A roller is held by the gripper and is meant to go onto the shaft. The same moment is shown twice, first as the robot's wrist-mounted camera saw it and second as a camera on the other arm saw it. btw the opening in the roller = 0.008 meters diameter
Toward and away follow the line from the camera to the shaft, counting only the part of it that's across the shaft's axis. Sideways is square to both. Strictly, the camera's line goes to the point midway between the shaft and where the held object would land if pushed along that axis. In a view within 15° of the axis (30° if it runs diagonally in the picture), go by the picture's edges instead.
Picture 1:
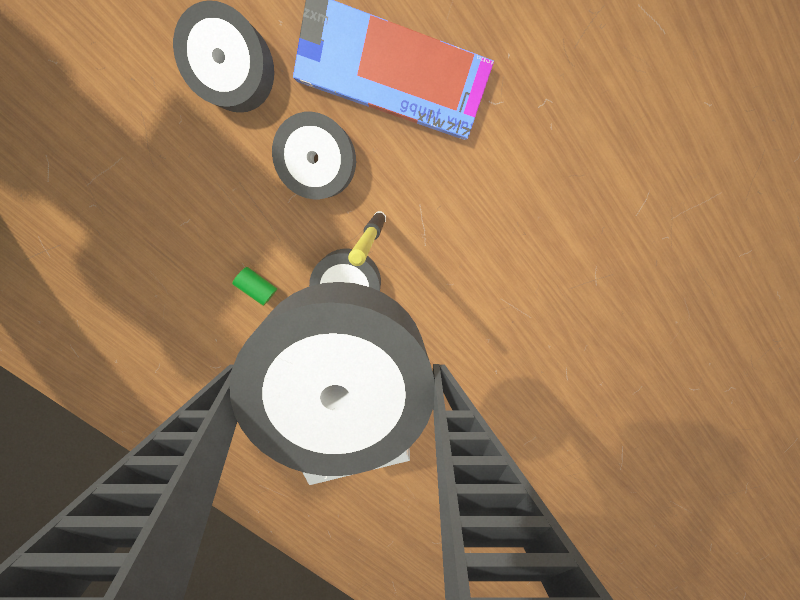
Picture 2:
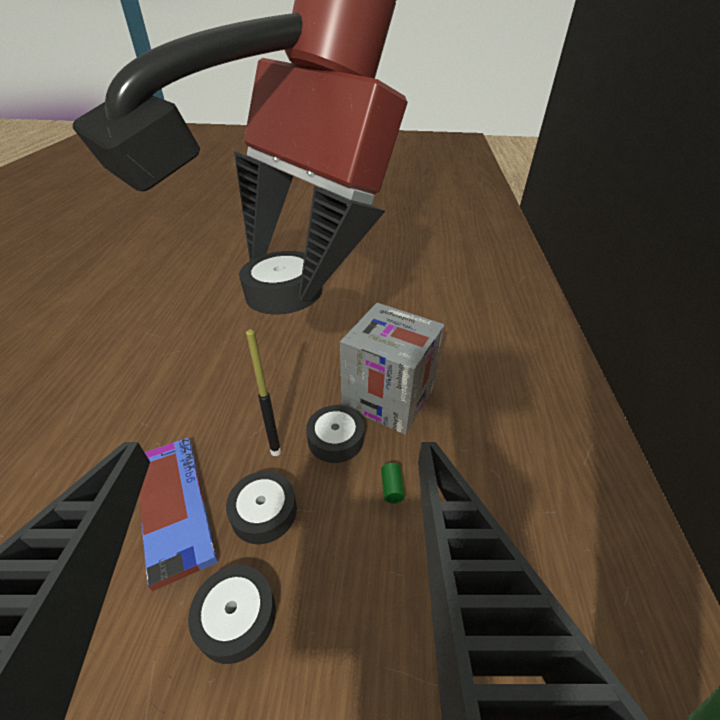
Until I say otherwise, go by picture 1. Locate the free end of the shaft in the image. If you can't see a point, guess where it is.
(356, 258)

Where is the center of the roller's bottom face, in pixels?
(342, 361)

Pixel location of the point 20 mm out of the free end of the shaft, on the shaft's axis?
(348, 273)

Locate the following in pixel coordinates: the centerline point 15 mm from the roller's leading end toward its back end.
(337, 388)

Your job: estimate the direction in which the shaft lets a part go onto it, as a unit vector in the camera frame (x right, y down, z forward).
[0.00, -0.34, 0.94]

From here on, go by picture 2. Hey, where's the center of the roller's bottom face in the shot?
(284, 293)

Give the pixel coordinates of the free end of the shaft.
(250, 331)

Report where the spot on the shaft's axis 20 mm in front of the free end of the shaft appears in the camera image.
(245, 307)

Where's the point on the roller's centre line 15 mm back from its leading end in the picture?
(280, 274)

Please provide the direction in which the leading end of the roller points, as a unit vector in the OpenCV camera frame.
[0.06, 0.77, 0.64]

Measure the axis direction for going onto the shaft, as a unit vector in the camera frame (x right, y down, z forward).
[-0.01, 0.74, 0.67]

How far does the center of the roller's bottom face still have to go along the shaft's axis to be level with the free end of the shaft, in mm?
19.5 mm

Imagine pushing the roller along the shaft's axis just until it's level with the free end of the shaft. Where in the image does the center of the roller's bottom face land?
(287, 316)

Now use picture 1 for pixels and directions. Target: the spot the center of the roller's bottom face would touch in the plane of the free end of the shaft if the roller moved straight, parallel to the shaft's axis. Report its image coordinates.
(350, 334)

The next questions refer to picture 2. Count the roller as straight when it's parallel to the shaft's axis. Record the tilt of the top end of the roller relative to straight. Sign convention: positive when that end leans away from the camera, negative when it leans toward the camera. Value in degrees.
3°

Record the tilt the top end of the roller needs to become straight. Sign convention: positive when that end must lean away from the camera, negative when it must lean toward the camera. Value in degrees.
-3°

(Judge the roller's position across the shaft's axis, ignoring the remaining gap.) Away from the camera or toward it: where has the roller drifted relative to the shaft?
Away from it

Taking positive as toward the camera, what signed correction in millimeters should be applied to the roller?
+10.7 mm

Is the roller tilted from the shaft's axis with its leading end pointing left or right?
right

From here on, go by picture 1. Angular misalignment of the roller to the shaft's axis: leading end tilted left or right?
left

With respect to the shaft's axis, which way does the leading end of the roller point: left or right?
left
